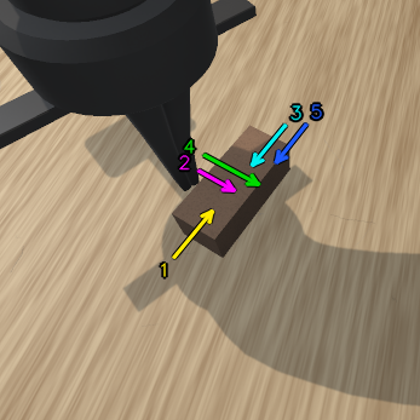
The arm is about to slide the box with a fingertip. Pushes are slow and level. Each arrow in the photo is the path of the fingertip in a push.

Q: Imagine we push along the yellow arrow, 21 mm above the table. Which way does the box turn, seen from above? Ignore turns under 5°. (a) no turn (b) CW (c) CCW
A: a

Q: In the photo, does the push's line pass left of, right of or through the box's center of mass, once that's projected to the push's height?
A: Through it

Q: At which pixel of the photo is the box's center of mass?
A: [236, 189]

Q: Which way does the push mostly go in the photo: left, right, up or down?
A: up

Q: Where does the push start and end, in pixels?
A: From [174, 257] to [211, 211]
